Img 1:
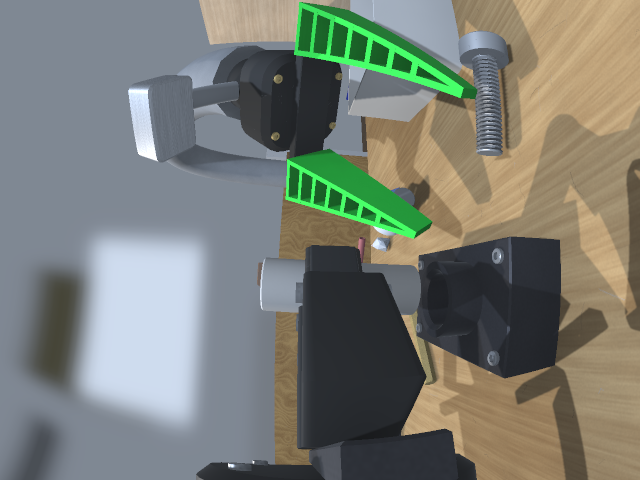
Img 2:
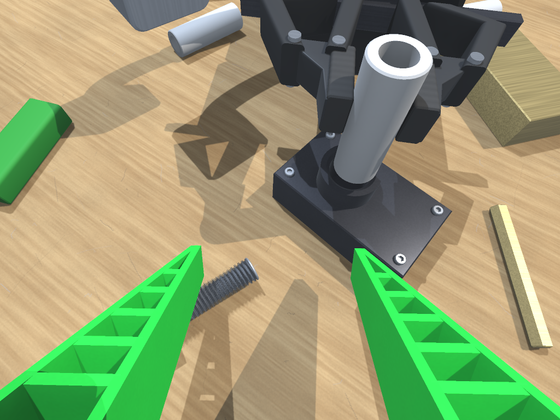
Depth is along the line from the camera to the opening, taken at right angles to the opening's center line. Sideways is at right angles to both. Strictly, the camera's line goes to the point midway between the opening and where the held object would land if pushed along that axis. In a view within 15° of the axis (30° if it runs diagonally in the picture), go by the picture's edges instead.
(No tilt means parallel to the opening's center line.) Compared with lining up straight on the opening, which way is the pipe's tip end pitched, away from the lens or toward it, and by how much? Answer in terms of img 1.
Away from the lens, 2°
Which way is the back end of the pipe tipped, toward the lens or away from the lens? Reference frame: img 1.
Toward the lens
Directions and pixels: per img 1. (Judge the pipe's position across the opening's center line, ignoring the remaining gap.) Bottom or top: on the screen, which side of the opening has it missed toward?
top
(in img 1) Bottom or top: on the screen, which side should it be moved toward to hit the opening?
bottom
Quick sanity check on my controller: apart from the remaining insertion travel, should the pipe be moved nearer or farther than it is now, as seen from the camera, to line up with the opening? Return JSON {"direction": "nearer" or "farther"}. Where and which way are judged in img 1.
{"direction": "nearer"}
